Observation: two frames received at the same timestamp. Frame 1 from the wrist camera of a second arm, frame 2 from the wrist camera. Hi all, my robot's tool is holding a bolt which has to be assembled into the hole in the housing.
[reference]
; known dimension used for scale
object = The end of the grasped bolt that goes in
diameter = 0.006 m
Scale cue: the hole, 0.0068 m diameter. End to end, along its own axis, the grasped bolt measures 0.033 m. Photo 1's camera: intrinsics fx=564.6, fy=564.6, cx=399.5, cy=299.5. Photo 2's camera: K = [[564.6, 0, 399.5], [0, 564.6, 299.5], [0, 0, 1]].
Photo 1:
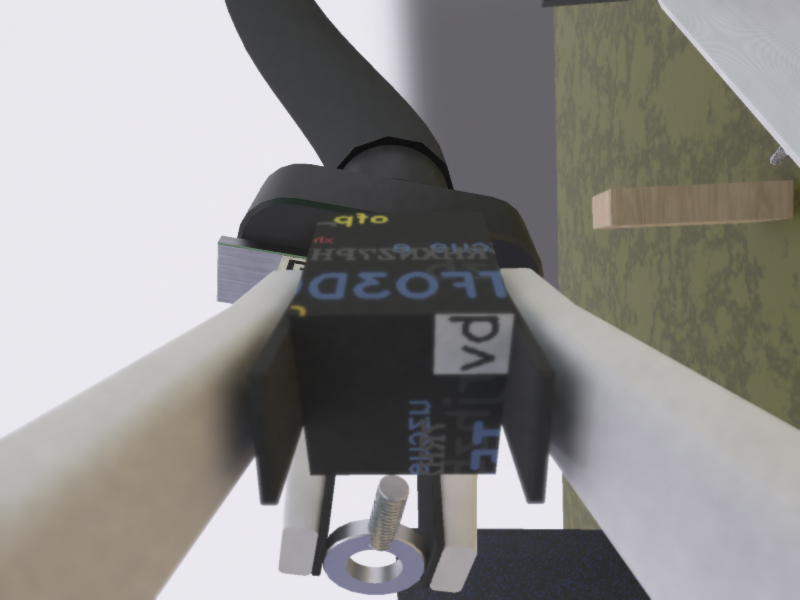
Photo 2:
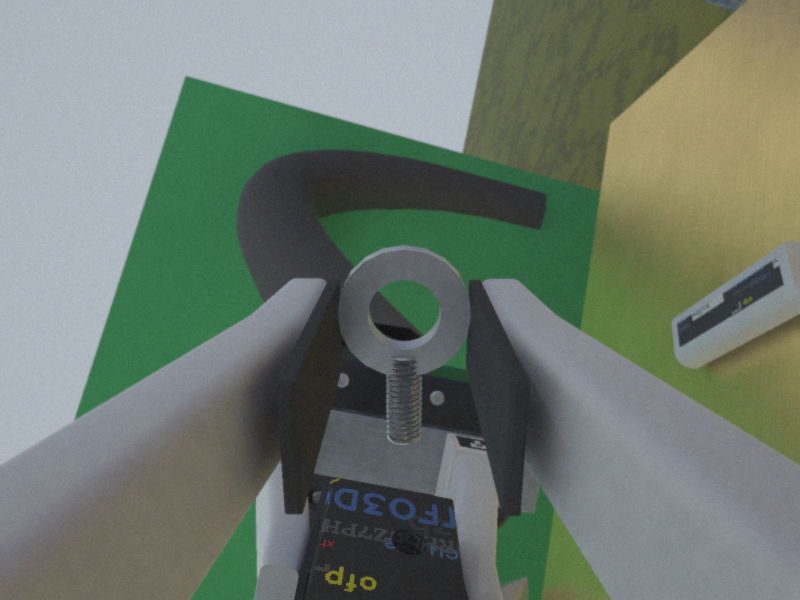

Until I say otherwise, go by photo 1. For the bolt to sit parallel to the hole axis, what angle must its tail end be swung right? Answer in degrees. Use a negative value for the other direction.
11
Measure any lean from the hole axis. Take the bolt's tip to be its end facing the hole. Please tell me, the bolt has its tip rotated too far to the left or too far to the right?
Too far to the right.
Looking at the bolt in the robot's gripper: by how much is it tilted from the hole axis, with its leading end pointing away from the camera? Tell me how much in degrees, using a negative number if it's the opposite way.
-1
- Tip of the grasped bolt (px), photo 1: (394, 486)
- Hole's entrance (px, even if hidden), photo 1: (424, 401)
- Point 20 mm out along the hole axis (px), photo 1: (422, 484)
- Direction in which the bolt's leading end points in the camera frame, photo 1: [0.18, -0.83, -0.53]
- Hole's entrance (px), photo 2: (410, 541)
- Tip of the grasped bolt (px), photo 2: (403, 436)
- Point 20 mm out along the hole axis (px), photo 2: (433, 445)
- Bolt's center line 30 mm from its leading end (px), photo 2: (404, 266)
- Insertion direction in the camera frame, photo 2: [-0.19, 0.94, 0.27]
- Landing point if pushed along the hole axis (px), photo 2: (381, 536)
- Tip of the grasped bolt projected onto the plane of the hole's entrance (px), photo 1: (392, 402)
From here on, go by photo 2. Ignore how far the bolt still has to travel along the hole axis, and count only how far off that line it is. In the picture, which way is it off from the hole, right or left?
left
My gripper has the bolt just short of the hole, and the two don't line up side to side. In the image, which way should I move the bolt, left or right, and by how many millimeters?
Right, 5.2 mm
